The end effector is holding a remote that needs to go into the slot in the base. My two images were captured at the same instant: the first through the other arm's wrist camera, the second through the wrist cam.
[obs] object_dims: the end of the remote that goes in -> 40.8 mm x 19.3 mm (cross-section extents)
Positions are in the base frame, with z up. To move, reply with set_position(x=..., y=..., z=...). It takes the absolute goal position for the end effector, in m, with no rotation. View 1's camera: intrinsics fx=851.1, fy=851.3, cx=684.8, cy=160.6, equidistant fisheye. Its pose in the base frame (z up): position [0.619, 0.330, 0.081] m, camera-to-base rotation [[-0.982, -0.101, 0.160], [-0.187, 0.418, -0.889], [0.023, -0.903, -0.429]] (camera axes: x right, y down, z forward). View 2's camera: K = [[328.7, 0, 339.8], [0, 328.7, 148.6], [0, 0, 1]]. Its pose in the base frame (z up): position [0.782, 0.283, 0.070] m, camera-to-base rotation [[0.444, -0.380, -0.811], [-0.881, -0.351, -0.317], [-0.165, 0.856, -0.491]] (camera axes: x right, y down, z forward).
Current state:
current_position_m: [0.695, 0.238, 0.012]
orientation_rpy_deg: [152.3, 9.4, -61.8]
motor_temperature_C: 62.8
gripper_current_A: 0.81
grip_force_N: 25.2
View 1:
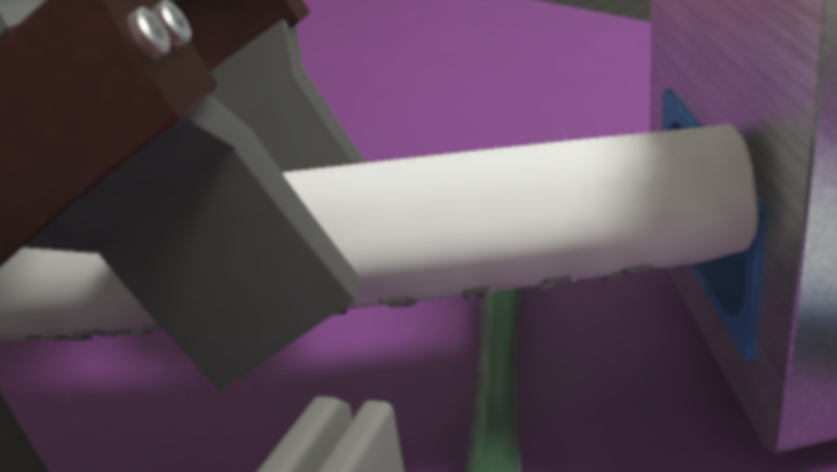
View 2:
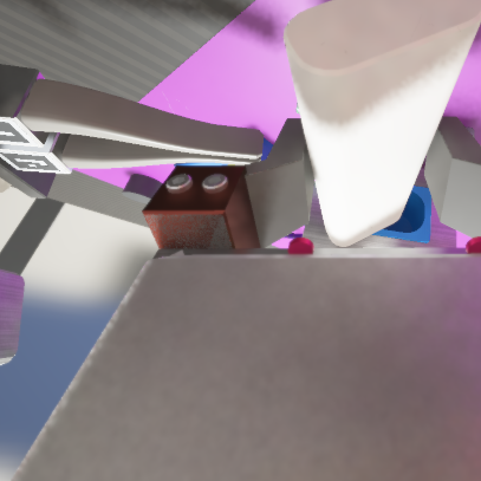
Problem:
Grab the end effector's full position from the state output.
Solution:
[0.695, 0.238, 0.012]

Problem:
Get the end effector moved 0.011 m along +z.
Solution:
set_position(x=0.695, y=0.238, z=0.023)
